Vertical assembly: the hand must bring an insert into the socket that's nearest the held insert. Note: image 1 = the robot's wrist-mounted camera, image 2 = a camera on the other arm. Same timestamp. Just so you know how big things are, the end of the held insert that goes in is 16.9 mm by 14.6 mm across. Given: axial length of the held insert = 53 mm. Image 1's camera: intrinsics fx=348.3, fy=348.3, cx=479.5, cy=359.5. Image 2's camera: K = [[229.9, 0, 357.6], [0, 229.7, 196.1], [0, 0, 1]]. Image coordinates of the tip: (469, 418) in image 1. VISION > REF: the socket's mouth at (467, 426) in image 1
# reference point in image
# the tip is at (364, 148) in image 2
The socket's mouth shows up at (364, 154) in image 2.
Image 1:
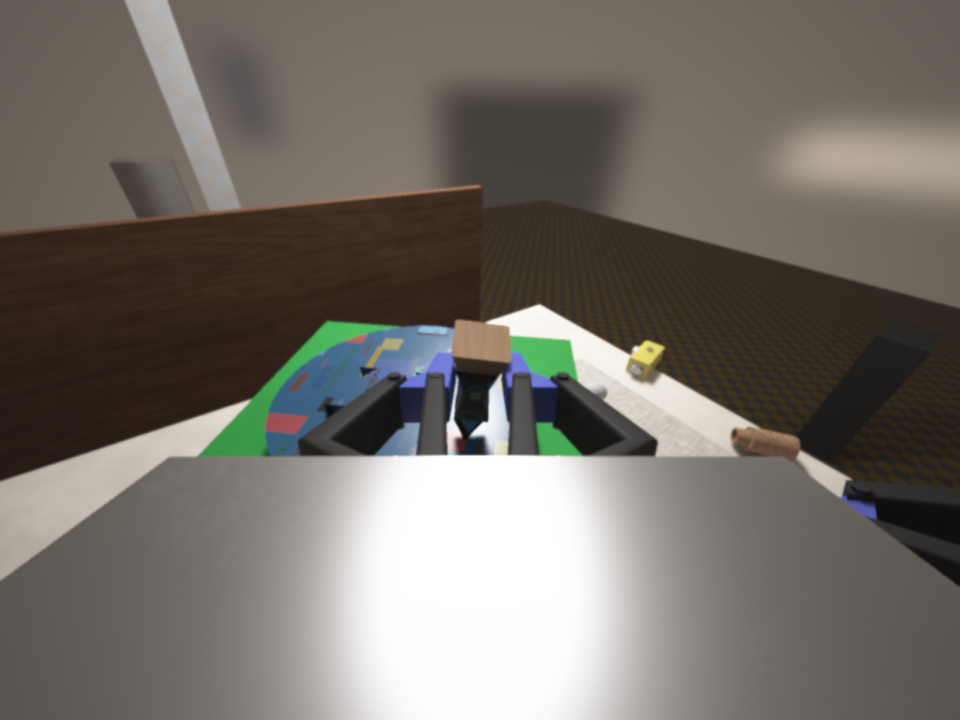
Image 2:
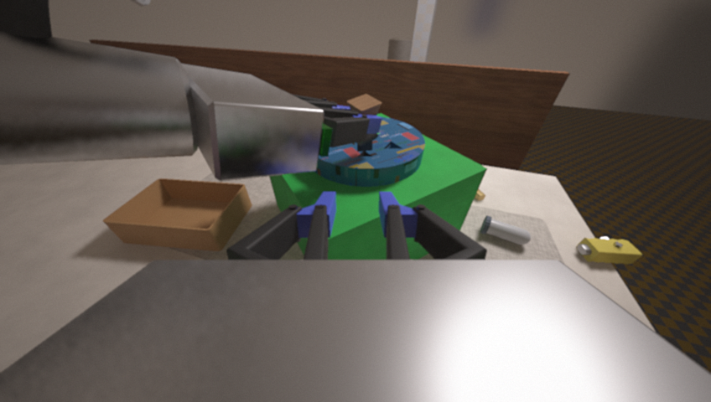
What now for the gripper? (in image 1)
Tilt the insert's back end 6° left and 8° to the far side, pivoting on its tip. Roll it 5° clockwise, as seen from its back end. Shift the insert 1.2 mm left and 1.9 mm to the far side. Then push it straight in.
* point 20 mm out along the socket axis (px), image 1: (467, 398)
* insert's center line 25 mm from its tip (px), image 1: (474, 385)
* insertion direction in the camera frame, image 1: [-0.02, 0.81, 0.58]
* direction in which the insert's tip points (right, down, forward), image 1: [-0.12, 0.73, 0.68]
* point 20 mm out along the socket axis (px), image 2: (365, 137)
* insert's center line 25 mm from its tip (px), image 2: (364, 128)
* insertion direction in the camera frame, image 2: [-0.02, 0.77, 0.63]
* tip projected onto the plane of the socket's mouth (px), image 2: (364, 155)
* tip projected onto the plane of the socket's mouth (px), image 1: (469, 429)
